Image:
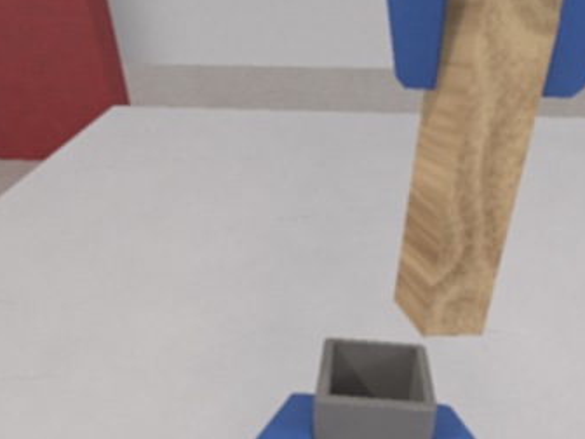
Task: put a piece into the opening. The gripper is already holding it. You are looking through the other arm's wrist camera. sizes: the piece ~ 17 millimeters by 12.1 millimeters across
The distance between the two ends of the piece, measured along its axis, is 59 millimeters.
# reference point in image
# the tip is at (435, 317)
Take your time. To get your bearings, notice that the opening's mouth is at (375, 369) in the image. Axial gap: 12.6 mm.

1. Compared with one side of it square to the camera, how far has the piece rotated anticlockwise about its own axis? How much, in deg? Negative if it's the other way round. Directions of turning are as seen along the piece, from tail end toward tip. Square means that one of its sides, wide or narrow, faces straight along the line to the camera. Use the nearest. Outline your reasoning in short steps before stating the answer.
Across its tip, its midline runs from (406, 317) to (463, 316)
Square to the camera, that would run from (404, 312) to (466, 322)
So it's rolled about 26° anticlockwise
Final answer: 26
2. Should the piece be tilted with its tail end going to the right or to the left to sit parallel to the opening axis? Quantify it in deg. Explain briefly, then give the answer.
Tip at (435, 317)
50 mm back along its center line: (493, 16)
If it were straight, that would be at (484, 15)
The difference has a component of 9.2 px to the right
At about 6.7 px/mm, that's 9.2 / 6.7 = 1.4 mm
Its tail end leans asin(1.4 / 50) = 2° that way, so its tip points to the left
Final answer: 2° left
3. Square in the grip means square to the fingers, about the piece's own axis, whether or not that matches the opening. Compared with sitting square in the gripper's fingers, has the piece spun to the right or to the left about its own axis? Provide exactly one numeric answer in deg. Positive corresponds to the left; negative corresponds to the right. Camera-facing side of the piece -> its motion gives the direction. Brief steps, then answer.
Across its tip, its midline runs from (406, 317) to (463, 316)
Square in the fingers, that would run from (404, 312) to (466, 322)
So it's rolled about 24° to the right
Final answer: -24
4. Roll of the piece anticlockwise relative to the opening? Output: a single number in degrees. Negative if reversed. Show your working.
Across its tip, its midline runs from (406, 317) to (463, 316)
Matched to the opening, that would run from (404, 314) to (466, 320)
So it's rolled about 16° anticlockwise
Final answer: 16
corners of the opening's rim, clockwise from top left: (333, 341), (416, 347), (425, 402), (326, 395)
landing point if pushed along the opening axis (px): (426, 373)
